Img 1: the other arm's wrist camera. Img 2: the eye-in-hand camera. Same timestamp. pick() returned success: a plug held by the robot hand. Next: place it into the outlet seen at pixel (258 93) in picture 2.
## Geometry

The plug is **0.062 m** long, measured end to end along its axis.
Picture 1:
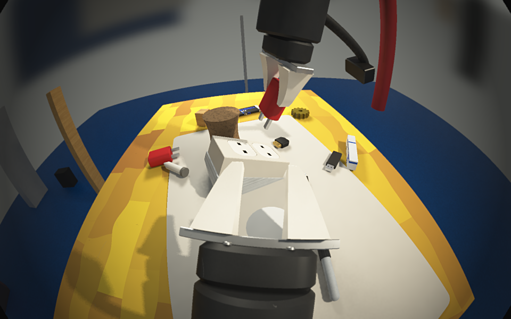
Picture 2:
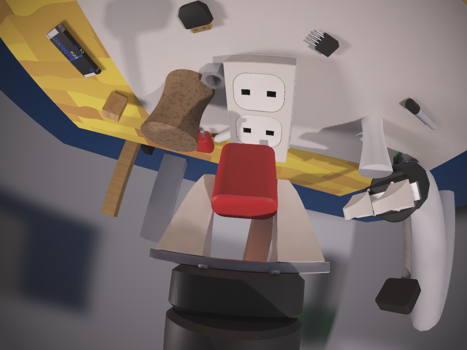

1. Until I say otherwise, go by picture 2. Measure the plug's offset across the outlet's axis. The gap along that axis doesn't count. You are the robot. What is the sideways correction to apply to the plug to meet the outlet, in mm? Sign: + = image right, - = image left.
-7.7 mm
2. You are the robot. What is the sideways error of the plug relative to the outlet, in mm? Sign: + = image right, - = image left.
+7.7 mm
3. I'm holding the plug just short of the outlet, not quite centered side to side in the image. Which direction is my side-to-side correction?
Leftward.
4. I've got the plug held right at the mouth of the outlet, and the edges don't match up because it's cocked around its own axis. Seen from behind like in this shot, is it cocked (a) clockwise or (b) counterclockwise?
a
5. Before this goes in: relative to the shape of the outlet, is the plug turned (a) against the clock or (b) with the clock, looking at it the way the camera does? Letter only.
b
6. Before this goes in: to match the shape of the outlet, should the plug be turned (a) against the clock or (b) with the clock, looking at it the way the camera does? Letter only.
a
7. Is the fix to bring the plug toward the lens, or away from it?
Toward the lens, 21.1 mm.
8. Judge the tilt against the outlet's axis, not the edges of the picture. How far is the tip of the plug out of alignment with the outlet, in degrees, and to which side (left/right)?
10 degrees, left
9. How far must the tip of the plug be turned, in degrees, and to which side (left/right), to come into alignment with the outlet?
10 degrees, right
